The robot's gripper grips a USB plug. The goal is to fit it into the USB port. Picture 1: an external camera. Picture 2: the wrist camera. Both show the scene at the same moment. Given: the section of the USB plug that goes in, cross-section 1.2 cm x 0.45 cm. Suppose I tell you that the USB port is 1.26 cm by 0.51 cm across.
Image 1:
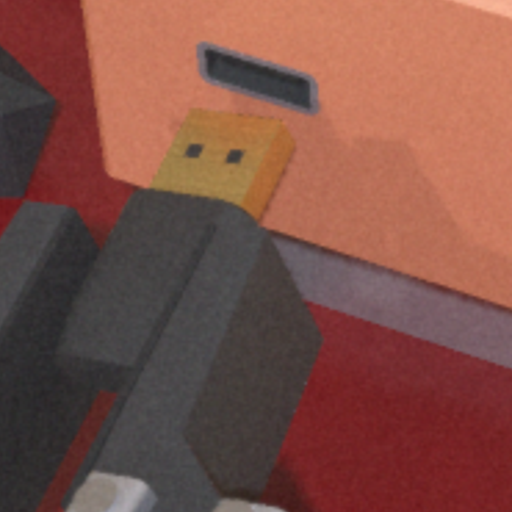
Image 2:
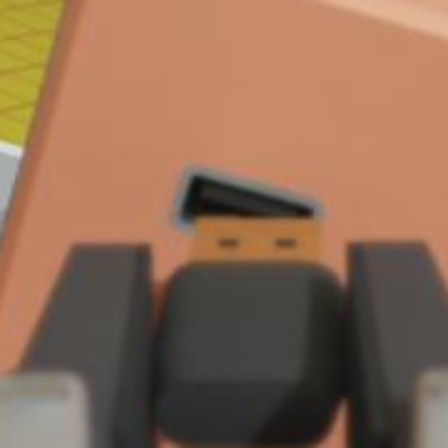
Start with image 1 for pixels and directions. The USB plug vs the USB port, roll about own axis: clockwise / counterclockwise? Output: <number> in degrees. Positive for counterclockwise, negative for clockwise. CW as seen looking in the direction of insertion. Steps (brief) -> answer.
Across its tip, its midline runs from (197, 118) to (290, 130)
Matched to the USB port, that would run from (193, 108) to (294, 140)
So it's rolled about 17° counterclockwise
Answer: 17

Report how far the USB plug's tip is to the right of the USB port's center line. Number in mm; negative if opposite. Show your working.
Tip at (243, 124), USB port at (257, 78)
Gap along the axis ≈ 6.6 mm
Pushed straight in, it lands at (268, 82)
Its miss has a component of 11.1 px right
Scale that way ≈ 9.11 px/mm
Offset = 11.1 / 9.11 = 1.2 mm
Answer: 1.2

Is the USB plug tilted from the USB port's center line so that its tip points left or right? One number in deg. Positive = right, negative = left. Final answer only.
-3

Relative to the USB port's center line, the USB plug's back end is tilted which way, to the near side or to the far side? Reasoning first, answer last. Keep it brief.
Tip at (243, 124)
30 mm back along its center line: (126, 352)
If it were straight, that would be at (122, 332)
The difference has a component of 16.9 px to the far side
At about 4.85 px/mm, that's 16.9 / 4.85 = 3.5 mm
Its back end leans asin(3.5 / 30) = 7° that way, so its tip points to the near side
Answer: Far side

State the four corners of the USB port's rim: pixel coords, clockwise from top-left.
(204, 47), (309, 79), (311, 109), (207, 77)

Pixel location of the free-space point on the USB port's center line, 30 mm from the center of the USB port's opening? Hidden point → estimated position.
(138, 281)

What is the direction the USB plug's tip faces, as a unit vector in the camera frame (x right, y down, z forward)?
[0.39, -0.78, 0.49]

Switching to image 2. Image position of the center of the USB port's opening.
(246, 214)

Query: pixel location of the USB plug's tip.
(259, 239)

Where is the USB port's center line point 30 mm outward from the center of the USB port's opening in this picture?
(244, 322)

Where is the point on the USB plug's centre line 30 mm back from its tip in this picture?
(246, 395)

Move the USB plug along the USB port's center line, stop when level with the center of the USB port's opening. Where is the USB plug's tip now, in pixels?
(259, 218)
